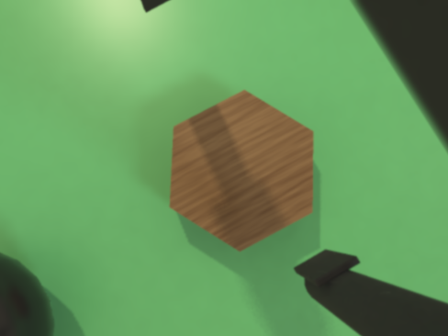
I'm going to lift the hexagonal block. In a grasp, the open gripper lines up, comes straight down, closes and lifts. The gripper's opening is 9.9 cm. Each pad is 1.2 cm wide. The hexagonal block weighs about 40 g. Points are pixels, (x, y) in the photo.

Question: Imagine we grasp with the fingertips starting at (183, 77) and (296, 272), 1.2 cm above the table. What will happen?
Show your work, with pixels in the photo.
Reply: Way in: clear.
The fingers overlap it by 1.1 cm from their tips.
Width at the pads: 5.8 cm
Once gripped, the pads press on it head-on.
Weight: about 40 g
Center of mass: (240, 172), 0.1 cm horizontally from the middle of where it's gripped
The pads can hold that.
Answer: It's held firmly, and lifts cleanly.
